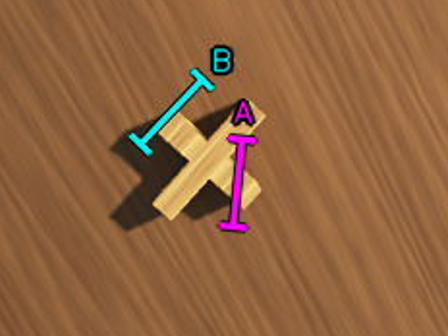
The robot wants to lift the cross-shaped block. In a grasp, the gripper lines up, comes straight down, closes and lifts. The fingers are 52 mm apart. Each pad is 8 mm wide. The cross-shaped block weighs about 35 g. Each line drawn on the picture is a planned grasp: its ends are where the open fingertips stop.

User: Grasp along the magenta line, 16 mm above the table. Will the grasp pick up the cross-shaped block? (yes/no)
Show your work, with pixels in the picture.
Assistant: Open fingertips: (233, 226) and (242, 139)
Way in: a finger hits the cross-shaped block at (238, 132).
Answer: no
